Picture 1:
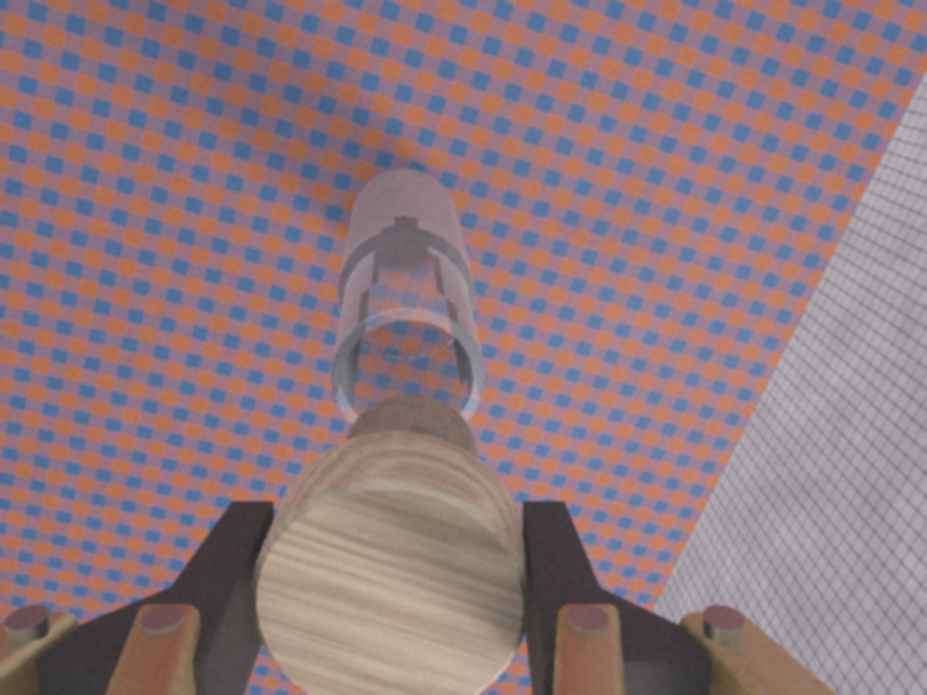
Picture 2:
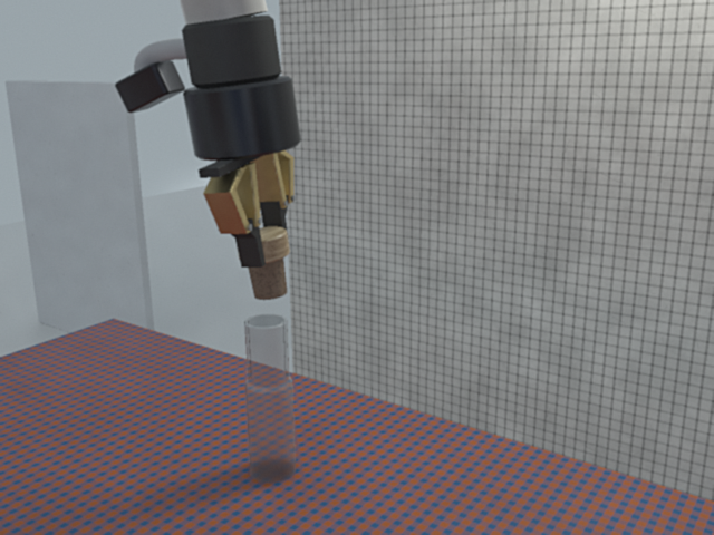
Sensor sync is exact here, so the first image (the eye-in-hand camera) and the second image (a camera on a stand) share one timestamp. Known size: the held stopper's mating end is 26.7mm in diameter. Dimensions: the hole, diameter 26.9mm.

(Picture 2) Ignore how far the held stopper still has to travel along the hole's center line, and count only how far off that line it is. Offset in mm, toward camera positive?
2.1 mm
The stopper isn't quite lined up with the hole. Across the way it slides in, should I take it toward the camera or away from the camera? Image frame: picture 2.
away
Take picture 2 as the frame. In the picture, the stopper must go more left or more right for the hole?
More left
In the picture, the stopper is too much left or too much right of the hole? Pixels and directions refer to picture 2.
Too much right
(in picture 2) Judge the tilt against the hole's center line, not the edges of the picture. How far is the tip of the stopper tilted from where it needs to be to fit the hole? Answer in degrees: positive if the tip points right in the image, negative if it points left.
+6.4°
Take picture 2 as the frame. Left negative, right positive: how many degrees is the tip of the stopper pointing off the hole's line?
6.4°
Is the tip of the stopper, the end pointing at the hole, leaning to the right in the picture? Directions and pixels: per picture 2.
Yes
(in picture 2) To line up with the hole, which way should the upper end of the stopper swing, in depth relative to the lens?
Away from the lens
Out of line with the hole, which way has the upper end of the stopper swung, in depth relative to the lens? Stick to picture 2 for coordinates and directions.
Toward the lens
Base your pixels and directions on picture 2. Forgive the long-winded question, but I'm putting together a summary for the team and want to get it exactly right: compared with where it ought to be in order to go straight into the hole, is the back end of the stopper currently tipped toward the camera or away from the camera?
Toward
